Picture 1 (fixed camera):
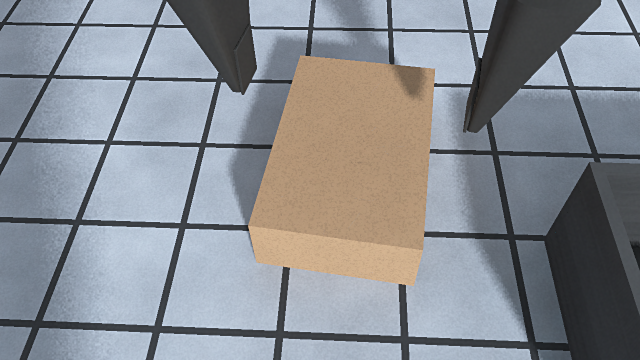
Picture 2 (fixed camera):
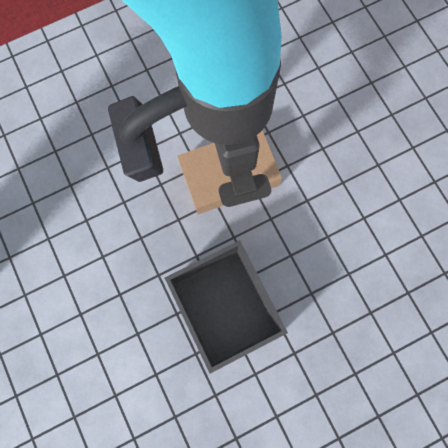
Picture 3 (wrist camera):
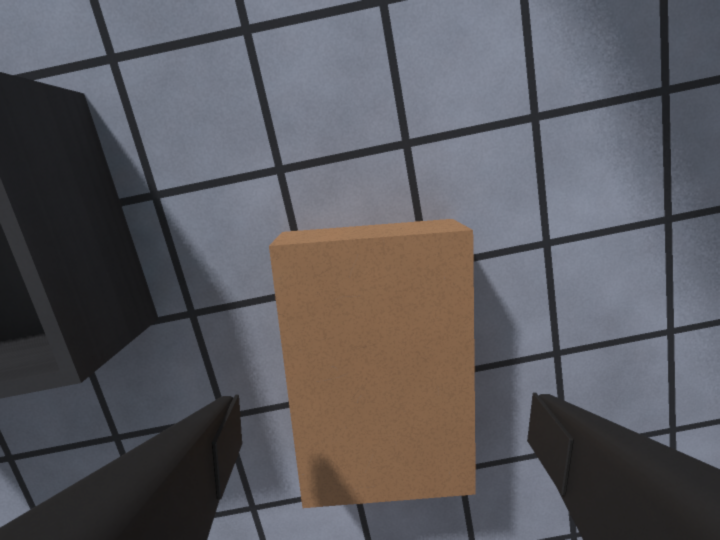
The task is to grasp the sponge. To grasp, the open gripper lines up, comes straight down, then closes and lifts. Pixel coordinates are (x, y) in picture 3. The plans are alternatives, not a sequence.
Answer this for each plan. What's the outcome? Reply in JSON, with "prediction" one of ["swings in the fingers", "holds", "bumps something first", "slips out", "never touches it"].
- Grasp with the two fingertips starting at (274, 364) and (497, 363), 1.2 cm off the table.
{"prediction": "holds"}
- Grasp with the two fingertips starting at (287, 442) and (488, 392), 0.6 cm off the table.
{"prediction": "holds"}
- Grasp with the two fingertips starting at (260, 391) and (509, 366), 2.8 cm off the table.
{"prediction": "never touches it"}
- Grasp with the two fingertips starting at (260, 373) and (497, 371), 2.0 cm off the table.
{"prediction": "holds"}
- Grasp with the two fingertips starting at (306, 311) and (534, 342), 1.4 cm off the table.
{"prediction": "bumps something first"}
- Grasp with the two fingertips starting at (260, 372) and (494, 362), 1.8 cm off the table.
{"prediction": "holds"}
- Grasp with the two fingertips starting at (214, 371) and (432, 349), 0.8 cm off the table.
{"prediction": "bumps something first"}
